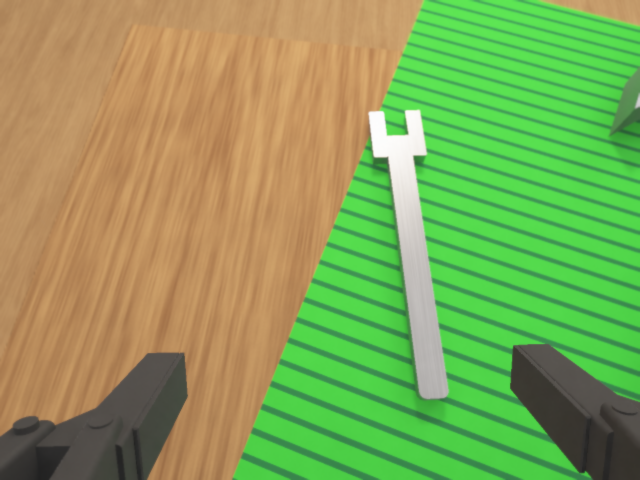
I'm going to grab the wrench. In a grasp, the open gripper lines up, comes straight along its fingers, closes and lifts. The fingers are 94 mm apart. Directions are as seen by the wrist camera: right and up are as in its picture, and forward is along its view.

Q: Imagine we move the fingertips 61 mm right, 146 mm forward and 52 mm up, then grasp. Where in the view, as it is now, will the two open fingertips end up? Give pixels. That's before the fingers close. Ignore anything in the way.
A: [357, 216] and [513, 214]

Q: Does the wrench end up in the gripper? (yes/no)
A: yes

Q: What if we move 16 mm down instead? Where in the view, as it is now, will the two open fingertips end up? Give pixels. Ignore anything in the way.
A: [186, 430] and [510, 422]

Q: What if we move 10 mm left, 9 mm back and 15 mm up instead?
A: [138, 327] and [487, 319]

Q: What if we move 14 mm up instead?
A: [186, 327] and [510, 319]

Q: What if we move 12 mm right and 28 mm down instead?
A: [228, 472] and [552, 463]
